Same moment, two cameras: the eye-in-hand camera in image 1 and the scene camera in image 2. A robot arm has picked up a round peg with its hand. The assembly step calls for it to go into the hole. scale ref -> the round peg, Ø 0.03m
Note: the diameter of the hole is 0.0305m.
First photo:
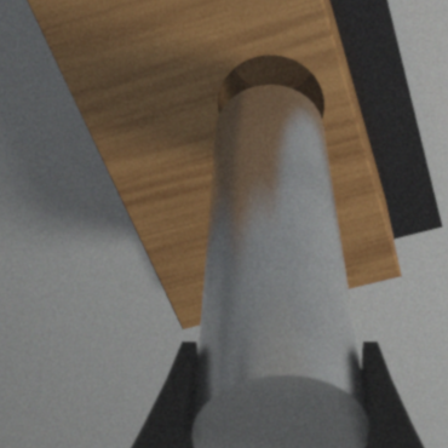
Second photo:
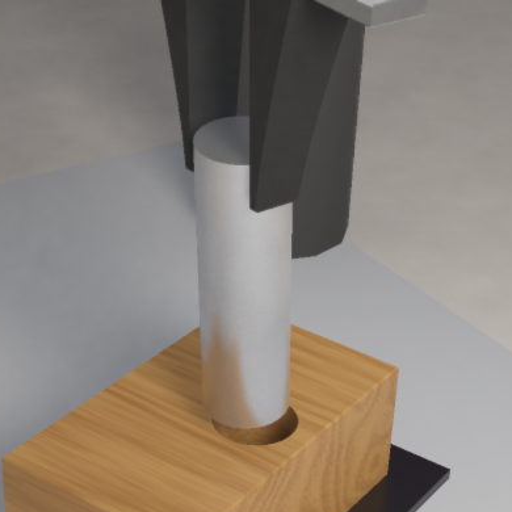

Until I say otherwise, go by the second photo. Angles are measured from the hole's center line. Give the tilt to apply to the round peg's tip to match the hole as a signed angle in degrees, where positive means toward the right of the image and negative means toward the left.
-2°
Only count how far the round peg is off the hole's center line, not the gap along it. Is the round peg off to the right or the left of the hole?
It's off to the left.
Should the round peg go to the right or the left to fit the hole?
It should go to the right.
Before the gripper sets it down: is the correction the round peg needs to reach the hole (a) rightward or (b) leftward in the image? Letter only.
a
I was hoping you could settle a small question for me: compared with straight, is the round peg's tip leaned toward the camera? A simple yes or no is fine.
No
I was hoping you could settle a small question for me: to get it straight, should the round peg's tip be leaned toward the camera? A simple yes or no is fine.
Yes
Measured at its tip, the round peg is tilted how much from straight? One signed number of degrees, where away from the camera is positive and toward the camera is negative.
+5°
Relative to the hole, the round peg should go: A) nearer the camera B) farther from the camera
B
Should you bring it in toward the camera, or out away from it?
Out away from it
